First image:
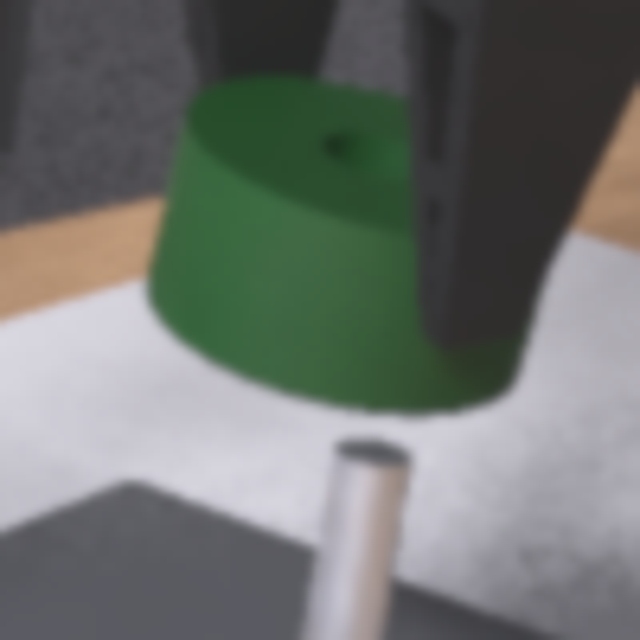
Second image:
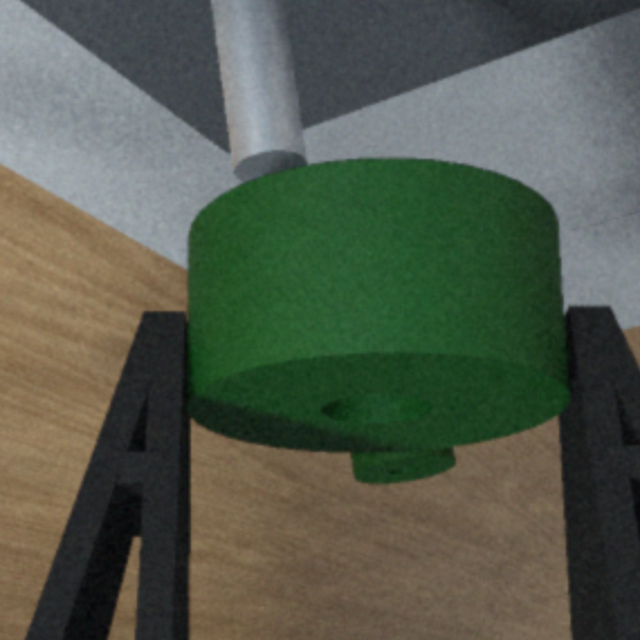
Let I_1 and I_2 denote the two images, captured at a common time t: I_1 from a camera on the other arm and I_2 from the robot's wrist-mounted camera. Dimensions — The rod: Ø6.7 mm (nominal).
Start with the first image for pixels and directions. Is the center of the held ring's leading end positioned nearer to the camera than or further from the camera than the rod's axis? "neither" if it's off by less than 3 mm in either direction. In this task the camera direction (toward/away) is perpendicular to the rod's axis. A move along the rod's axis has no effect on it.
Further
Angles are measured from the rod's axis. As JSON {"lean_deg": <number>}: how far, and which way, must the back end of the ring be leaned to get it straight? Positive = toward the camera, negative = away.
{"lean_deg": -5}
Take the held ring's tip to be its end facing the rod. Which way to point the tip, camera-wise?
Toward the camera.
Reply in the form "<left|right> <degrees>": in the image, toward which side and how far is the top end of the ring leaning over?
right 5
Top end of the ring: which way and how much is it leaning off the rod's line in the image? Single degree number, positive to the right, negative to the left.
5°
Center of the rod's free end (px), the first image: (374, 452)
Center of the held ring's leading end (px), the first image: (333, 328)
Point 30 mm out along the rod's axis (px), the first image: (432, 108)
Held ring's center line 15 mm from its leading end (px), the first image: (376, 166)
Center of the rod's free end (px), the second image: (270, 168)
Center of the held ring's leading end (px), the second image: (372, 236)
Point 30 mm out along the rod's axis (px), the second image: (314, 486)
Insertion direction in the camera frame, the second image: [-0.13, -0.96, 0.26]
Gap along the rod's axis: 8 mm
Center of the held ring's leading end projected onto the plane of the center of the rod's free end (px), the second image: (359, 154)
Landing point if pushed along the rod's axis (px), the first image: (319, 417)
